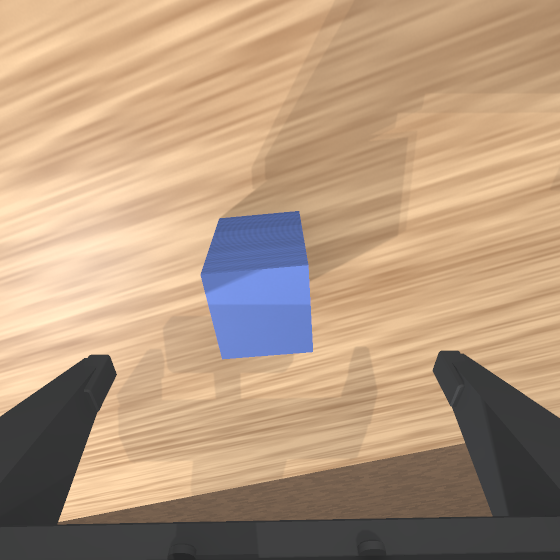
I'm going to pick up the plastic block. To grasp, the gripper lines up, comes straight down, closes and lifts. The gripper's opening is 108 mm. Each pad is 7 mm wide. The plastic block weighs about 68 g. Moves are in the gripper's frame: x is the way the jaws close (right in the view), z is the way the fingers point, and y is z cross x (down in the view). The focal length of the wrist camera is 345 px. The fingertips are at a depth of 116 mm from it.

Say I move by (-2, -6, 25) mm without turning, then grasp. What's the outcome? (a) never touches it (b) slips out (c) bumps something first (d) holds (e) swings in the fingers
d

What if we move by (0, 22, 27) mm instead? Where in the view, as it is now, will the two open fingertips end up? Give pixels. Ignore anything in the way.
(151, 354) and (398, 351)

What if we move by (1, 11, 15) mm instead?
(137, 355) and (415, 352)

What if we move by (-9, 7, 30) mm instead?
(123, 324) and (381, 321)

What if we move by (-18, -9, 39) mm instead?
(101, 279) and (360, 276)
